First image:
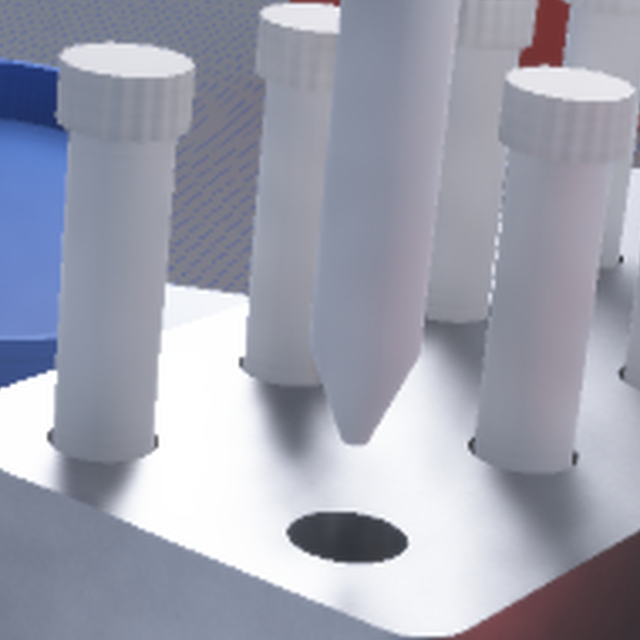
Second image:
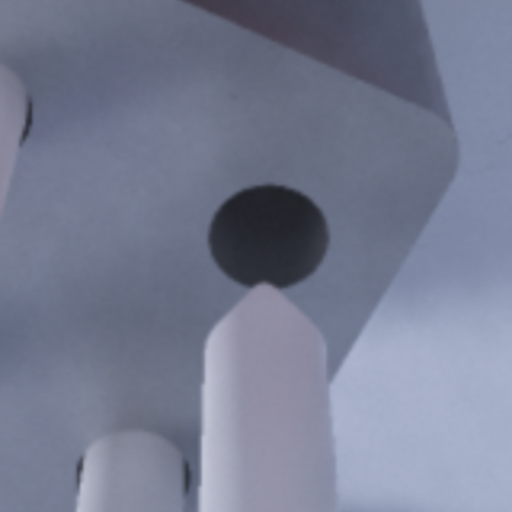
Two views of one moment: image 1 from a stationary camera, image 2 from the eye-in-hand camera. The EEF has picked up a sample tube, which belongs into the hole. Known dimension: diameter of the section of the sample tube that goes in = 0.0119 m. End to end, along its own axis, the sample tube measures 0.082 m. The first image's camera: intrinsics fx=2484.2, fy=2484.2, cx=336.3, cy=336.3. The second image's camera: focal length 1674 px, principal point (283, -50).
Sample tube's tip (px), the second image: (263, 295)
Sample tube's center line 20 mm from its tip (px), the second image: (267, 414)
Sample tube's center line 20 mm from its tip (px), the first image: (373, 264)
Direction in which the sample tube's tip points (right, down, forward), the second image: [-0.03, -0.36, 0.93]

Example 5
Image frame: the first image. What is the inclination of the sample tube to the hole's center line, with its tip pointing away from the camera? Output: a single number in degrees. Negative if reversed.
0

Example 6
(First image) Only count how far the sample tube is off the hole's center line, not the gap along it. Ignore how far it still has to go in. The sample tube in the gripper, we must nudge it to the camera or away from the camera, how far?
To the camera, 1 mm.

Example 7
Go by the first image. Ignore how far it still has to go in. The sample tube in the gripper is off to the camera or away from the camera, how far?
Away from the camera, 1 mm.
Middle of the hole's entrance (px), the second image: (268, 238)
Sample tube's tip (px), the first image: (355, 440)
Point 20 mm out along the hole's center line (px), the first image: (365, 365)
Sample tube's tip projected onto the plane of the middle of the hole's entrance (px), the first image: (345, 534)
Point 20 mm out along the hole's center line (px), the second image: (272, 342)
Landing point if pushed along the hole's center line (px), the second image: (262, 241)
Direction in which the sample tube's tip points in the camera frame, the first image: [-0.09, 0.93, 0.35]
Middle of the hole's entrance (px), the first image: (347, 537)
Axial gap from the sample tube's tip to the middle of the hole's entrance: 11 mm
